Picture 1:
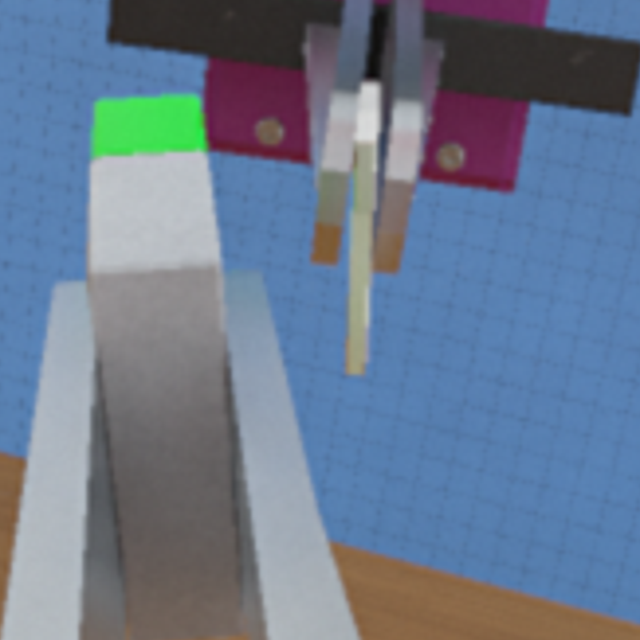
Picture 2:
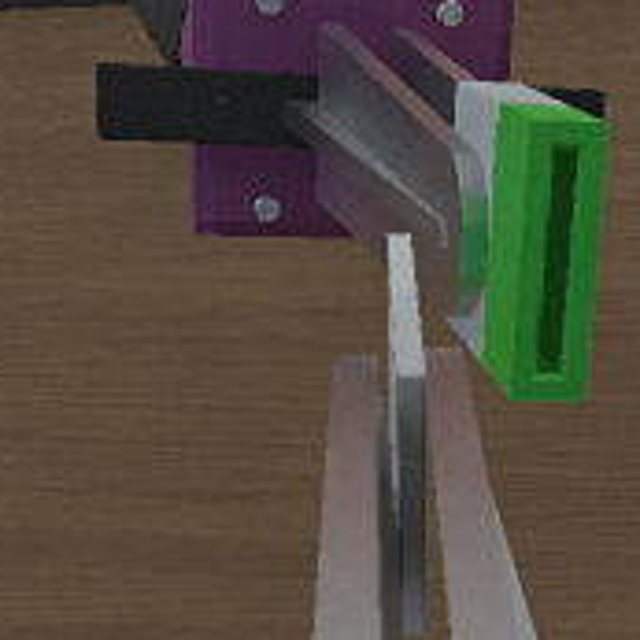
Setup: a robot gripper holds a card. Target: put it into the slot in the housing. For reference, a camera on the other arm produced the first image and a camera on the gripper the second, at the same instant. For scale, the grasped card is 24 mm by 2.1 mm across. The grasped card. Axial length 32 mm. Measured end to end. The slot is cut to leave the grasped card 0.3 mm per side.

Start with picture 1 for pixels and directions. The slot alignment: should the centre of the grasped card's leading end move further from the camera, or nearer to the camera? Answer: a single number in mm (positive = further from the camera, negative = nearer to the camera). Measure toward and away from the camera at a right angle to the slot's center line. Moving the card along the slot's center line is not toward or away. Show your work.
Picture 1: leading end at [360, 261], slot at [161, 265]
Picture 2: leading end at [400, 349], slot at [558, 265]
Let g be the gap along the axis, d the offset away from picture 1's camera, and s the offset to the right in picture 1
s ≈ 18.3 mm
In picture 1 it looks -0.4 mm out along the axis: 0.4 g - 0.91 d + 0.15 s = -0.4
In picture 2 it looks -7.1 mm out along the axis: 0.36 g + 0.44 d - 0.82 s = -7.1
Solving: g = 11.5 mm, d = 8.5 mm
So: -8.5
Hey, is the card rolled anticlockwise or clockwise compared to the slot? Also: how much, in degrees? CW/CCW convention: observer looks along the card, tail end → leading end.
4° anticlockwise
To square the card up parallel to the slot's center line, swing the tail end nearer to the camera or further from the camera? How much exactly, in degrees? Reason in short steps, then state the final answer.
Leading end at [360, 261]
30 mm back along its center line: [365, 190]
If it were straight, that would be at [326, 159]
The difference has a component of 36.8 px further from the camera
At about 8.18 px/mm, that's 36.8 / 8.18 = 4.5 mm
Its tail end leans asin(4.5 / 30) = 9° that way, so its leading end points nearer to the camera
So: 9° nearer
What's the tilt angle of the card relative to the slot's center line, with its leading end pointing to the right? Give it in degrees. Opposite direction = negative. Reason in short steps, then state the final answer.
Leading end at [360, 261]
30 mm back along its center line: [365, 190]
If it were straight, that would be at [326, 159]
The difference has a component of 32.7 px to the right
At about 8.66 px/mm, that's 32.7 / 8.66 = 3.8 mm
Its tail end leans asin(3.8 / 30) = 7° that way, so its leading end points to the left
So: -7
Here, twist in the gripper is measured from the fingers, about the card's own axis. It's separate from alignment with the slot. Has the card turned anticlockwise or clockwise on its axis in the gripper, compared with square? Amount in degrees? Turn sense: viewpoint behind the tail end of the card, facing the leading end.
5° clockwise
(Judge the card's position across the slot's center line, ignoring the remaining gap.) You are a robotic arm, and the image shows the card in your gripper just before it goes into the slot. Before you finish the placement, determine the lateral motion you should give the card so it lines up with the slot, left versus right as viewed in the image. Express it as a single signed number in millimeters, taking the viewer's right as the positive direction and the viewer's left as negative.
-18.3 mm
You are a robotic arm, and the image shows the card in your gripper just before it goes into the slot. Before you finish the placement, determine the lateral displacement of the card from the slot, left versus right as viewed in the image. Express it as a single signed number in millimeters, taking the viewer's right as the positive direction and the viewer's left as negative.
+18.3 mm
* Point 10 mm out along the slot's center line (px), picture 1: [159, 223]
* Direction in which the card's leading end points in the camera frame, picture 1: [-0.03, 0.40, -0.92]
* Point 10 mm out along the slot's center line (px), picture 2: [586, 287]
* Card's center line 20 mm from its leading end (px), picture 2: [407, 442]
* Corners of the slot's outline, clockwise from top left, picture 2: [556, 149], [580, 150], [561, 374], [538, 374]
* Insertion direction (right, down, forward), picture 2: [-0.28, -0.36, 0.89]
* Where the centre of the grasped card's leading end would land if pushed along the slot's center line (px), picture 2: [379, 319]
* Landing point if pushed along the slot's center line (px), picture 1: [377, 312]
